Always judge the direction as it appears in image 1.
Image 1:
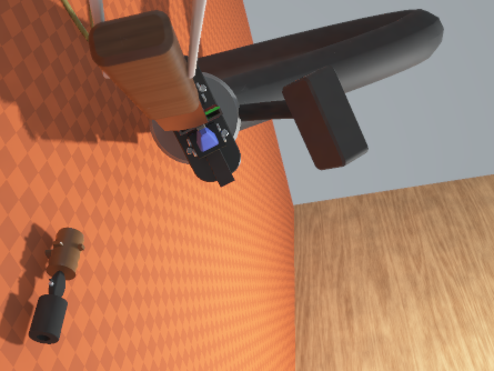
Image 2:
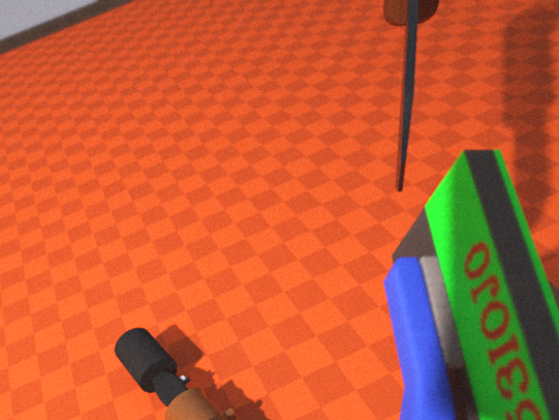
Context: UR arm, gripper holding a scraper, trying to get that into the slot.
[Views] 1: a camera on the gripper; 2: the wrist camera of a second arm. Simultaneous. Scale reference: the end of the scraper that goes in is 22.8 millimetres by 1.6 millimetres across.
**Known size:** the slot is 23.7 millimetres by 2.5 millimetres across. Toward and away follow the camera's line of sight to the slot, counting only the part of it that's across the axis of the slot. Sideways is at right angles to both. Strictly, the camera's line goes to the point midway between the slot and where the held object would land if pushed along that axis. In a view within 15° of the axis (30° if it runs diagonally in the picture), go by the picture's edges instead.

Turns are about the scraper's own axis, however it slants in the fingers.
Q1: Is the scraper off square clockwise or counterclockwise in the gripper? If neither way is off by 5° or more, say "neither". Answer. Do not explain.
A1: counterclockwise
